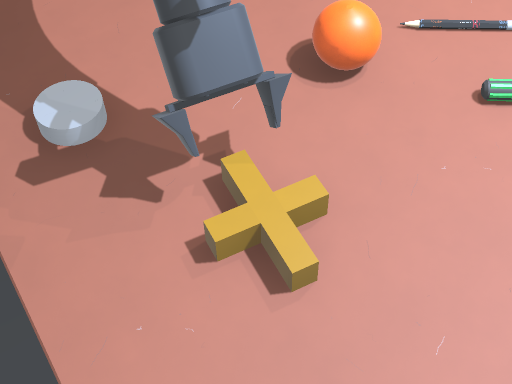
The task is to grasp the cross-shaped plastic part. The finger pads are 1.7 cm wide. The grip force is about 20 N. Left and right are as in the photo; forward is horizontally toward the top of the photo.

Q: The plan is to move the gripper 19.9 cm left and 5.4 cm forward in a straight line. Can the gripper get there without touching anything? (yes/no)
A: yes
